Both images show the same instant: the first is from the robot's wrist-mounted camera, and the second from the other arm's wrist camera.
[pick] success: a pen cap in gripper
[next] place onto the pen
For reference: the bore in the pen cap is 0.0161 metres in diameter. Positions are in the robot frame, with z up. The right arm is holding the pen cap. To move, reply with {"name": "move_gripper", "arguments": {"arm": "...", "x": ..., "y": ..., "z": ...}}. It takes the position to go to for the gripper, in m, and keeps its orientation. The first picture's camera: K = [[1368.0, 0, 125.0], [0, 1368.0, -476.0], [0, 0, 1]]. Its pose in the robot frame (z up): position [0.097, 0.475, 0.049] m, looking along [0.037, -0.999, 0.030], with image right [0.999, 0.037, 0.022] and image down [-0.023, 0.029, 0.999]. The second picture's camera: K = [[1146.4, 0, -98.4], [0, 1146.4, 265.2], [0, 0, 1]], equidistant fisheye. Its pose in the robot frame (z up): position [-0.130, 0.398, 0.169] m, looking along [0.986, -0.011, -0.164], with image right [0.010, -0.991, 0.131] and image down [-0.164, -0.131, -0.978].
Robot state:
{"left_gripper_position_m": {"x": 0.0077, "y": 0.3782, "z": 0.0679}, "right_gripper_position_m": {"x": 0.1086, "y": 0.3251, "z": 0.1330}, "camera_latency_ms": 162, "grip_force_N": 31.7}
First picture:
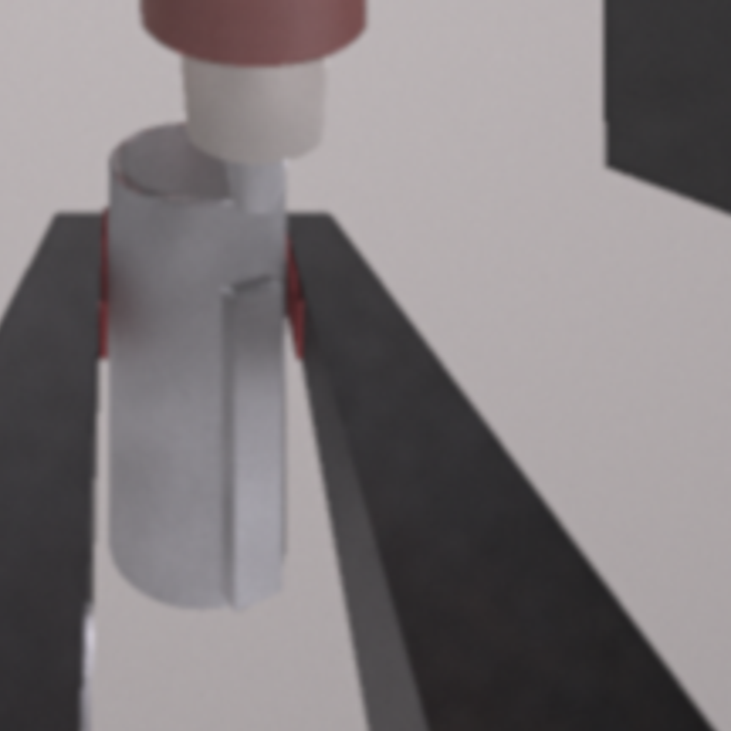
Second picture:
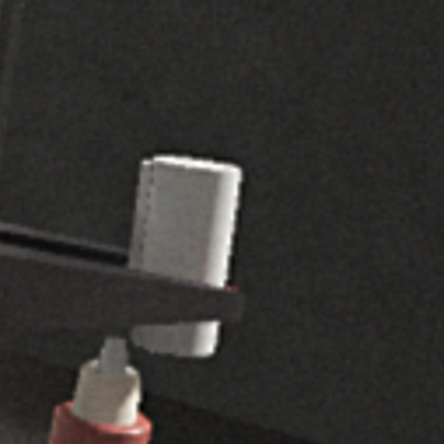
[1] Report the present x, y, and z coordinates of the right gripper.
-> {"x": 0.1086, "y": 0.3251, "z": 0.1330}
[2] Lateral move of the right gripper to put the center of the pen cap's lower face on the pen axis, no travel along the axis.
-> {"name": "move_gripper", "arguments": {"arm": "right", "x": 0.1134, "y": 0.3364, "z": 0.1330}}
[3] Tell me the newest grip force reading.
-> 31.7 N
